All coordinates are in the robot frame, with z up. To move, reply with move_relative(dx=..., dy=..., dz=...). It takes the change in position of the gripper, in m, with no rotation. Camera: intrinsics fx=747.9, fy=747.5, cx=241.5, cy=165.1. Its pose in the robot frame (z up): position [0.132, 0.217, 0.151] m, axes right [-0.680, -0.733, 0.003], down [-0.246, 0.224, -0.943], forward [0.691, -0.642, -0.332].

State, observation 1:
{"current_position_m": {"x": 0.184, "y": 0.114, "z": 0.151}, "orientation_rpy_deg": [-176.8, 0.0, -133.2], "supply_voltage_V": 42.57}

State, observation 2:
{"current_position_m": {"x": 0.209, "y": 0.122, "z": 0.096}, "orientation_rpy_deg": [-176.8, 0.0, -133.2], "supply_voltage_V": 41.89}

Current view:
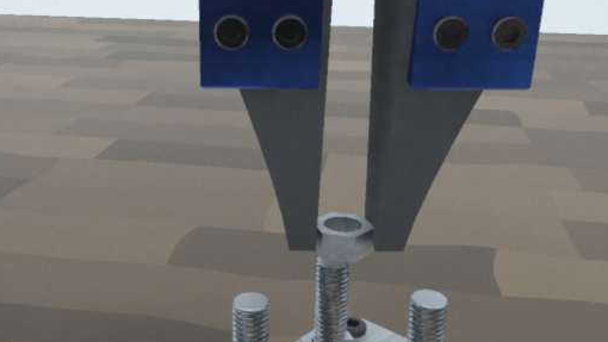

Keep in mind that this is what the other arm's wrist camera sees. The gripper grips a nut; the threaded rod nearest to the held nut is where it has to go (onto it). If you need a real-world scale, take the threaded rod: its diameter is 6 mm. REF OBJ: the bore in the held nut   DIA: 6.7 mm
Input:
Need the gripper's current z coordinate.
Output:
0.096
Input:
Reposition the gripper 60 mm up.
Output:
move_relative(dx=0.000, dy=0.000, dz=0.060)
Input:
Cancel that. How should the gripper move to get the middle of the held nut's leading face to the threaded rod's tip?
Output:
move_relative(dx=0.001, dy=0.001, dz=-0.002)
